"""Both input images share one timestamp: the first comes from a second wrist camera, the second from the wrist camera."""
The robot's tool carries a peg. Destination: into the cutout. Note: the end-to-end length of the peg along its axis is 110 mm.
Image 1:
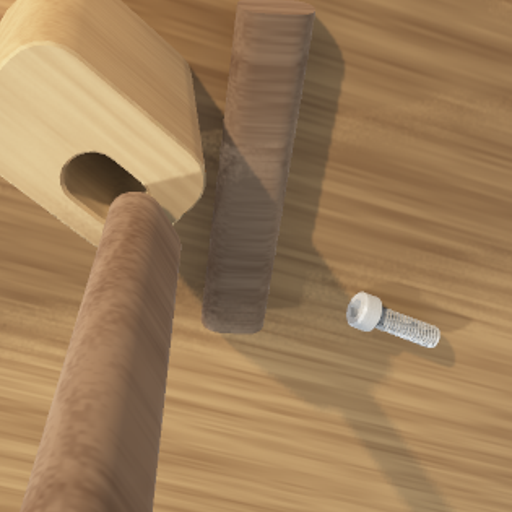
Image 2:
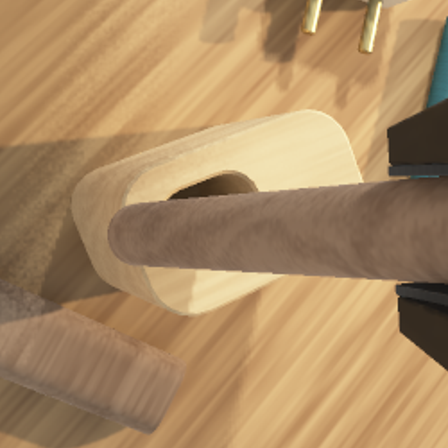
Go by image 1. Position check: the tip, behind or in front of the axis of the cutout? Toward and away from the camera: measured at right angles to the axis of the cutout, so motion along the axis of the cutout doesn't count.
Behind
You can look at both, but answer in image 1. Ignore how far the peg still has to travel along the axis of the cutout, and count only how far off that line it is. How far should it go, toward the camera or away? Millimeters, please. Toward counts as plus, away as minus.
+8.8 mm
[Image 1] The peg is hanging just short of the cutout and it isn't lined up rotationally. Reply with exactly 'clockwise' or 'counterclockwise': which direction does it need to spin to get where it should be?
counterclockwise
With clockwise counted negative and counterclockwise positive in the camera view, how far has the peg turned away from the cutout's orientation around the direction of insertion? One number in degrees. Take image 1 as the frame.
-17°
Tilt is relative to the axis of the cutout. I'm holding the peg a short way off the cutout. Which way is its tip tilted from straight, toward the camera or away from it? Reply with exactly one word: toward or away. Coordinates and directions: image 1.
away
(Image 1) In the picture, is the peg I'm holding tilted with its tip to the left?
No
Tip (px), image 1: [144, 231]
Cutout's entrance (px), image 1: [106, 190]
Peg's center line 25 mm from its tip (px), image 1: [133, 286]
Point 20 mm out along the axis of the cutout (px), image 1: [103, 238]
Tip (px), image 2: [159, 232]
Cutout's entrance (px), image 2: [210, 211]
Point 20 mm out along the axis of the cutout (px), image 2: [241, 213]
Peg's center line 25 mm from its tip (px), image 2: [209, 231]
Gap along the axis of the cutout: 3.3 mm
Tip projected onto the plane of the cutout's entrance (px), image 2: [155, 231]
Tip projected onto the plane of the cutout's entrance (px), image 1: [144, 223]
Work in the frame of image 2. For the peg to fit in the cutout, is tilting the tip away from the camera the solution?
Yes
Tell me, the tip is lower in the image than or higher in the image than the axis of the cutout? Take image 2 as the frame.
Lower
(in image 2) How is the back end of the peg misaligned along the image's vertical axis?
Tilted up
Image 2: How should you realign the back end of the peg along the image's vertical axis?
Tilt it down
